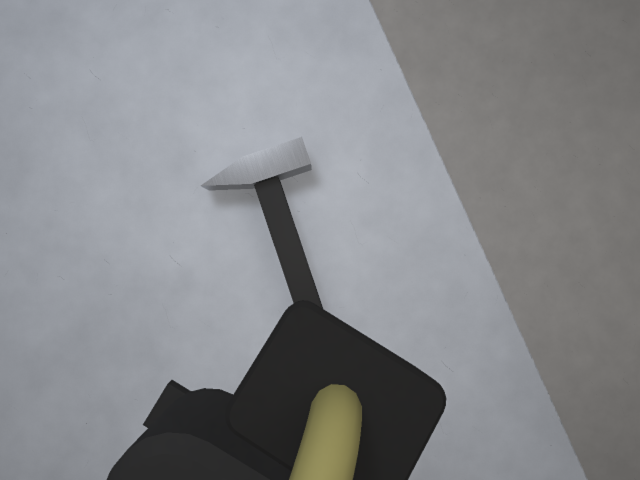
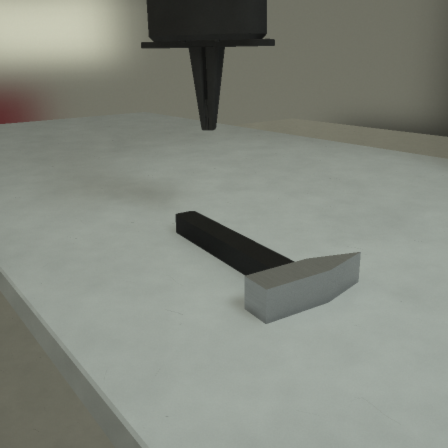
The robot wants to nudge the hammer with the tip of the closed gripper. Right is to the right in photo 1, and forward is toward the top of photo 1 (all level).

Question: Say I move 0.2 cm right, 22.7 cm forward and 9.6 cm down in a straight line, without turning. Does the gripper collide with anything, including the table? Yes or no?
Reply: Yes
